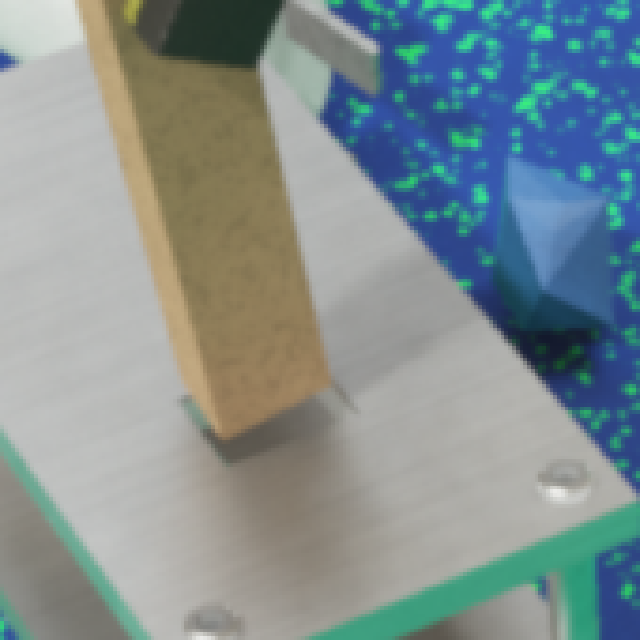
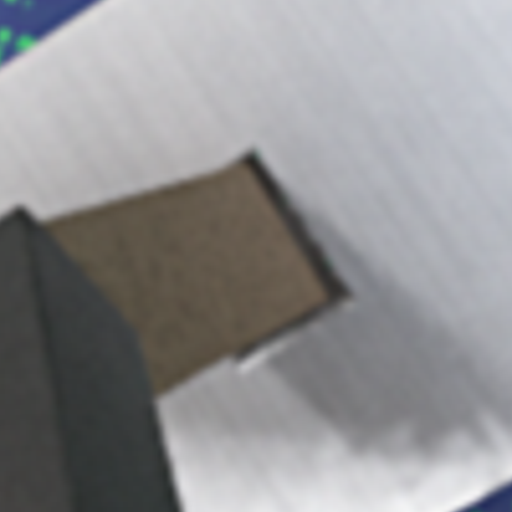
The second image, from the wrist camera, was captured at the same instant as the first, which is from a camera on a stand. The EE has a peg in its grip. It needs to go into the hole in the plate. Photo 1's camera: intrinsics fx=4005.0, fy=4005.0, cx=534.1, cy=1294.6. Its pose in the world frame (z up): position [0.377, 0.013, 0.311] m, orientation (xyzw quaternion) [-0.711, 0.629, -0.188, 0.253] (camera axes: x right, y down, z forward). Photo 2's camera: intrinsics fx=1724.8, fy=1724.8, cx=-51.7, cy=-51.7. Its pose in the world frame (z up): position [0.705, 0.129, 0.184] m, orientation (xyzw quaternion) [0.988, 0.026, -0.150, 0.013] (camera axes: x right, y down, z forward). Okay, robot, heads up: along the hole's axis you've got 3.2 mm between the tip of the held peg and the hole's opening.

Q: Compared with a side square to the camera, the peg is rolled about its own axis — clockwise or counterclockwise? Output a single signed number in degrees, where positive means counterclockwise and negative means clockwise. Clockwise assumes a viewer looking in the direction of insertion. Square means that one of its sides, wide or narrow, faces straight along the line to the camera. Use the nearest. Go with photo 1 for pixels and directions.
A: 16
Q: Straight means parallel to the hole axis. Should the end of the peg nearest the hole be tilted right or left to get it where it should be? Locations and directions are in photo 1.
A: left
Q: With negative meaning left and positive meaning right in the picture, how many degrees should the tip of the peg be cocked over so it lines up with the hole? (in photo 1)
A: -4°
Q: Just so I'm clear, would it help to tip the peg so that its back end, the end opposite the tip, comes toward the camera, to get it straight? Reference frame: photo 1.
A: No
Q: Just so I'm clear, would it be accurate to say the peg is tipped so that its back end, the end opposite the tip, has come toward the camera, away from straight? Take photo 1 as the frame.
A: Yes
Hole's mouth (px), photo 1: [267, 406]
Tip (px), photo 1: [256, 382]
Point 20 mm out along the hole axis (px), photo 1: [246, 249]
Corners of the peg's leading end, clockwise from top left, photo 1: [181, 380], [289, 324], [332, 384], [223, 441]
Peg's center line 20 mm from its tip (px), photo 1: [222, 249]
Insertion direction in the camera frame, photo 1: [0.05, 0.60, 0.80]
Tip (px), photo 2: [239, 257]
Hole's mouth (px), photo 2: [246, 259]
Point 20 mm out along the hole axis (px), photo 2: [210, 311]
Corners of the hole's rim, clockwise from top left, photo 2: [144, 220], [253, 151], [351, 300], [238, 366]
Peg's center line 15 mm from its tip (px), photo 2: [177, 284]
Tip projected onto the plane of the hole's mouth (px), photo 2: [245, 250]
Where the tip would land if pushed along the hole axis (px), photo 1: [259, 406]
